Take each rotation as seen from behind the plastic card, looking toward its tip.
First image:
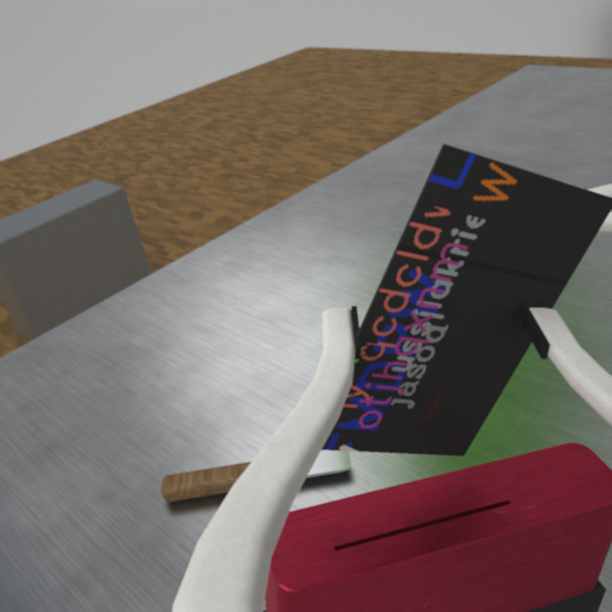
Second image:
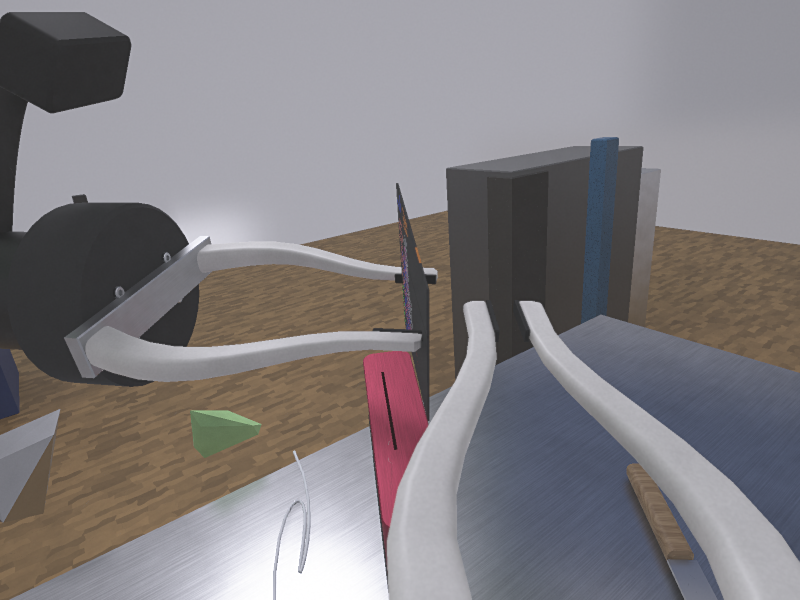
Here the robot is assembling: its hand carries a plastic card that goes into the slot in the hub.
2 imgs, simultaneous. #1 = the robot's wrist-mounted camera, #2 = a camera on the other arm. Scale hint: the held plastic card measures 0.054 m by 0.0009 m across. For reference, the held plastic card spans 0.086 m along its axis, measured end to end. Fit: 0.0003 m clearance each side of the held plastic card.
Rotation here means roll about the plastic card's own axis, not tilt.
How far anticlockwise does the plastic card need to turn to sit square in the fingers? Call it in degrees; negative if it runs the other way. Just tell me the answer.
-20
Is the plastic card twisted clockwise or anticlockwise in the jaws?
Anticlockwise
